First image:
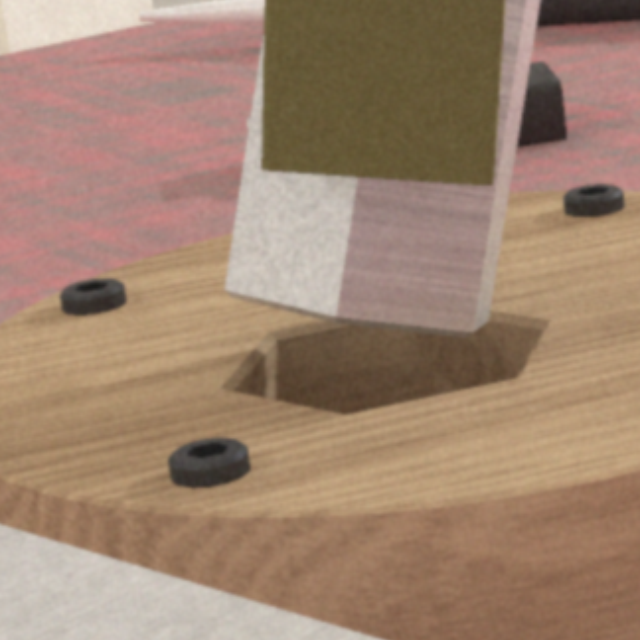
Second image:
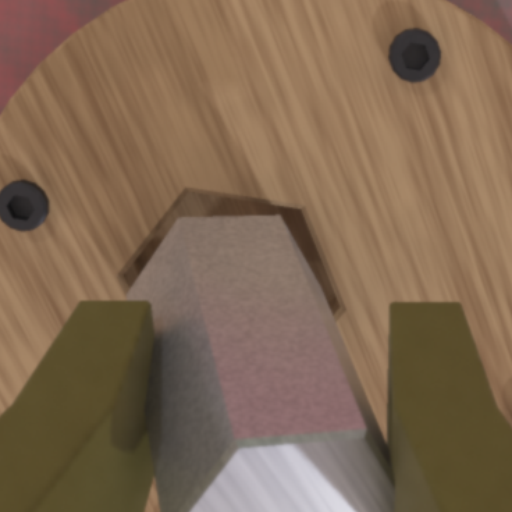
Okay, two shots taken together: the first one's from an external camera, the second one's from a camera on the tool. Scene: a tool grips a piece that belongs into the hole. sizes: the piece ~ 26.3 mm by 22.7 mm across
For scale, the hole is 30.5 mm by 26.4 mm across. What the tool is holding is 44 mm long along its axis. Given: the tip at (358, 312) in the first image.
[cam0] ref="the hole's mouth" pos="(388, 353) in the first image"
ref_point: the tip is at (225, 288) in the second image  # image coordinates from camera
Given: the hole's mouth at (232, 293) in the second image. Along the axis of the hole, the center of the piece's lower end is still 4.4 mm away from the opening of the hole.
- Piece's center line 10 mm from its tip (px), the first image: (375, 205)
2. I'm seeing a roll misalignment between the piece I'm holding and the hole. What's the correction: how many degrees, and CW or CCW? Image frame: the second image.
5.0° CW
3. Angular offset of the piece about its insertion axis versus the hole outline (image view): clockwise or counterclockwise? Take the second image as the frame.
counterclockwise
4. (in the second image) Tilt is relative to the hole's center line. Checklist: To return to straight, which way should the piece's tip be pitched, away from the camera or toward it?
The tip should be pitched 11.5° away from the camera.
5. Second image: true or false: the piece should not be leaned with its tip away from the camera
false
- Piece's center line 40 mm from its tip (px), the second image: (284, 493)
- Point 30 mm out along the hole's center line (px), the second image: (213, 379)
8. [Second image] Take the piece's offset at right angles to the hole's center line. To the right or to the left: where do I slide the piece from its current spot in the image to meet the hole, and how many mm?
To the right, 1 mm
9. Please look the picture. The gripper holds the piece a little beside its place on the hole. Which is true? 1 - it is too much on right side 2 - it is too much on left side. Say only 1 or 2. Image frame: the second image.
2
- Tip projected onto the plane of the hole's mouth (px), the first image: (364, 358)
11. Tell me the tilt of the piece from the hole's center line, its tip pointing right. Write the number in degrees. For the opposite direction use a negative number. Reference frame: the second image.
-15.9
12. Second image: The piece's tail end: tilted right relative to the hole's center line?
Yes
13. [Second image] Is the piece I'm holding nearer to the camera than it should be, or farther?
It's nearer than it should be.
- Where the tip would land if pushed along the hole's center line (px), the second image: (227, 277)
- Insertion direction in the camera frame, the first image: [0.10, 0.95, 0.31]
